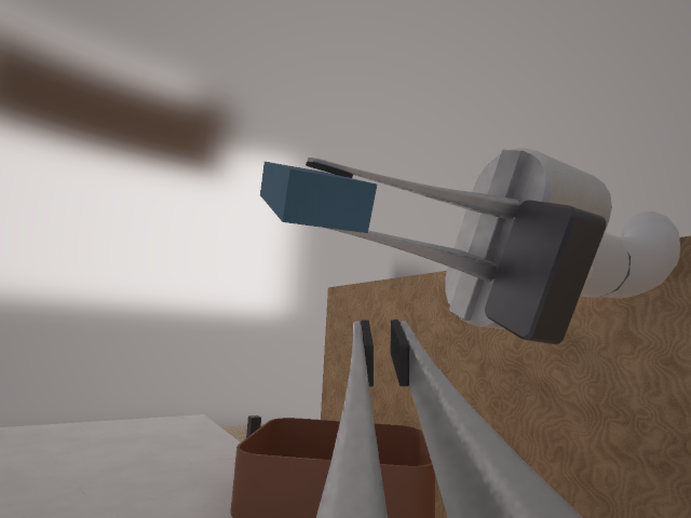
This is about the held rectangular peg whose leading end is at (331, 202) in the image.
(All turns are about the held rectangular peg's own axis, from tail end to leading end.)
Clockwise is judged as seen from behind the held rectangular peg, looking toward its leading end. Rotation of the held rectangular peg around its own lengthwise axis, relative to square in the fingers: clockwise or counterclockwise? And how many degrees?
6° clockwise
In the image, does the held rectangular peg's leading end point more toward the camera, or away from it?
Toward
